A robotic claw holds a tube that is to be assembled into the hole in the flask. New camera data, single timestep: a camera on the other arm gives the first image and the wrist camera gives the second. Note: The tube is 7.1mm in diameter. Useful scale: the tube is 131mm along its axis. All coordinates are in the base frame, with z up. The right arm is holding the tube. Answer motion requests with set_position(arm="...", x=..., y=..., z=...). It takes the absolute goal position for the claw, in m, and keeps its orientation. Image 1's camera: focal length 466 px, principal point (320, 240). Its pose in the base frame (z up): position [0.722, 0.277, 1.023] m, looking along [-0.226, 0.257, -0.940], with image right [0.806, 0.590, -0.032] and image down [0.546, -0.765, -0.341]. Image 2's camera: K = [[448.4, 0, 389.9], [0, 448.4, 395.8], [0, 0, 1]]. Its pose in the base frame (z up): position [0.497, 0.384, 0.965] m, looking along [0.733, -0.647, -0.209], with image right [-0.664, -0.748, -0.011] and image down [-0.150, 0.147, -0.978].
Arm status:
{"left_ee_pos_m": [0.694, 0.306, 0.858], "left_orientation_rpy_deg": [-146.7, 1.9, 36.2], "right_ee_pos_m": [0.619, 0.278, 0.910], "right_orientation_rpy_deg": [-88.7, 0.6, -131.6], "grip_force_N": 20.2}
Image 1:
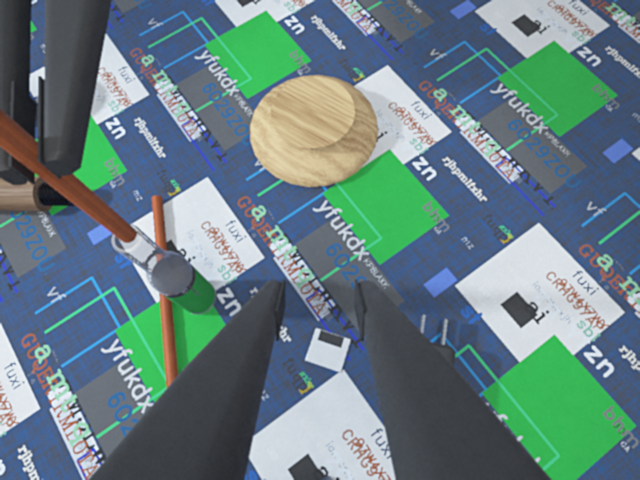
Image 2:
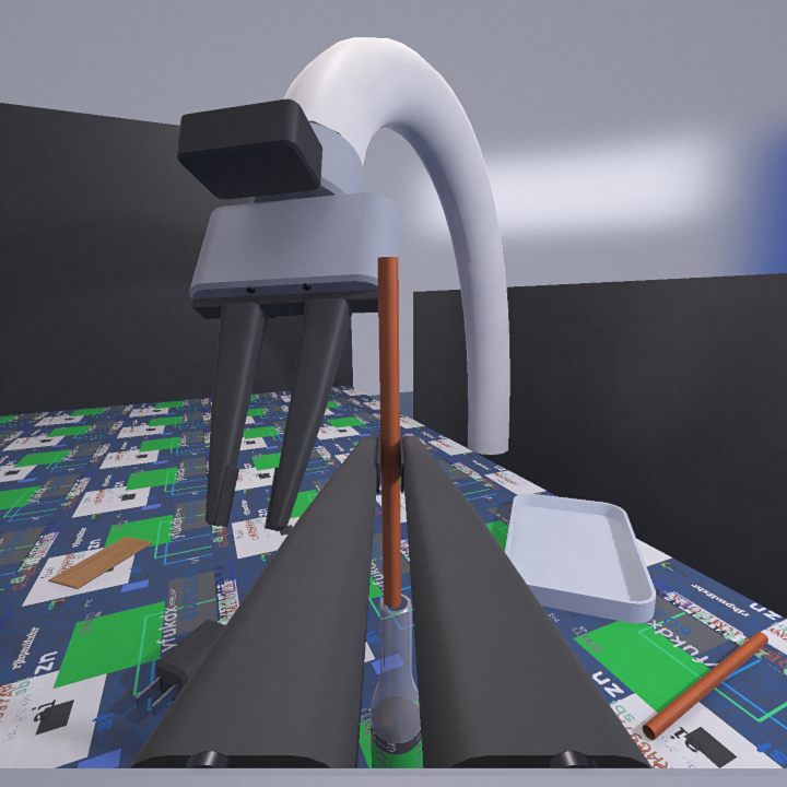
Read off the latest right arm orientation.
[-88.7, 0.6, -131.6]
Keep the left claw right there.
set_position(arm="left", x=0.694, y=0.306, z=0.858)
